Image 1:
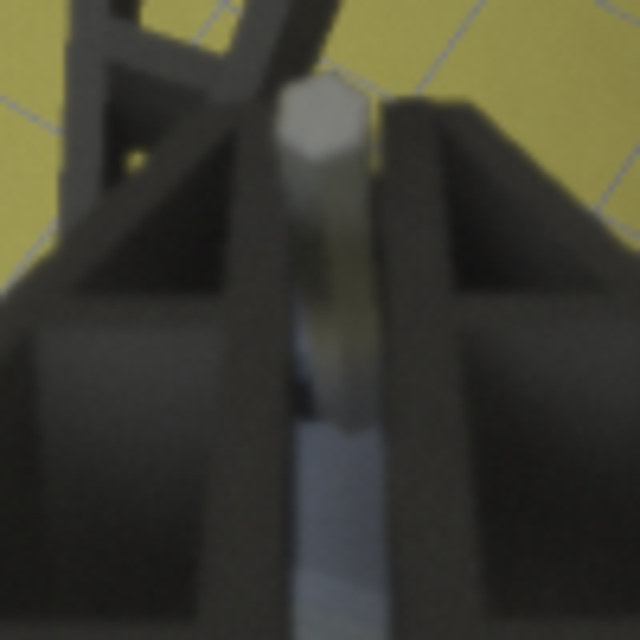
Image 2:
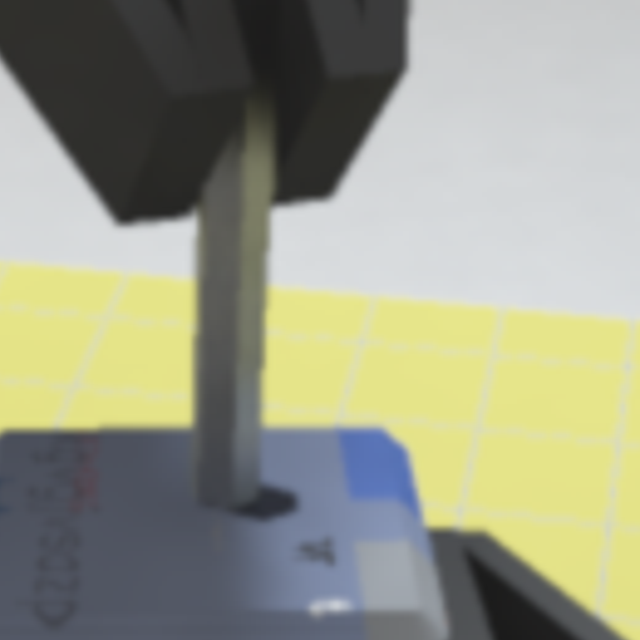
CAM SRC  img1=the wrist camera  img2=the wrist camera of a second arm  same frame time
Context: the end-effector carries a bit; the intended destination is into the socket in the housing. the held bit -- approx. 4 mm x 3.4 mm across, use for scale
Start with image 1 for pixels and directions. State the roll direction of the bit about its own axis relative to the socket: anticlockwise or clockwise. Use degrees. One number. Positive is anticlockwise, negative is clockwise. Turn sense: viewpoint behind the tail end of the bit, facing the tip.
11
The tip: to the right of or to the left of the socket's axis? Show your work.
Tip at [353, 402], socket at [318, 386]
Gap along the axis ≈ 0.2 mm
Pushed straight in, it lands at [353, 403]
Its miss has a component of 34.8 px to the right
Scale that way ≈ 19.25 px/mm
Offset = 34.8 / 19.25 = 1.8 mm
=> right
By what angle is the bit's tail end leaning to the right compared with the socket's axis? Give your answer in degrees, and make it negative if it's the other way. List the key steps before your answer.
Tip at [353, 402]
30 mm back along its center line: [332, 200]
If it were straight, that would be at [354, 188]
The difference has a component of 22.1 px to the left
At about 23.76 px/mm, that's 22.1 / 23.76 = 0.9 mm
Its tail end leans asin(0.9 / 30) = 2° that way, so its tip points to the right
=> -2
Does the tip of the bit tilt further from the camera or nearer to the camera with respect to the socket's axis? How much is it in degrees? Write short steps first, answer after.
Tip at [353, 402]
30 mm back along its center line: [332, 200]
If it were straight, that would be at [354, 188]
The difference has a component of 11.7 px nearer to the camera
At about 22.1 px/mm, that's 11.7 / 22.1 = 0.5 mm
Its tail end leans asin(0.5 / 30) = 1° that way, so its tip points further from the camera
=> 1° further
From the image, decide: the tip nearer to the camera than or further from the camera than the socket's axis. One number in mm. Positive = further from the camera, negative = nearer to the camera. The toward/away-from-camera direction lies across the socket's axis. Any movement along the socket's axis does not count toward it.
-1.0
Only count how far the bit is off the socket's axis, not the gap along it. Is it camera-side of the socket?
Yes.
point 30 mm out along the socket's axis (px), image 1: [311, 169]
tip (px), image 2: [224, 496]
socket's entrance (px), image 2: [261, 502]
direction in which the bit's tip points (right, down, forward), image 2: [-0.02, 0.88, 0.48]
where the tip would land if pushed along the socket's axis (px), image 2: [224, 499]
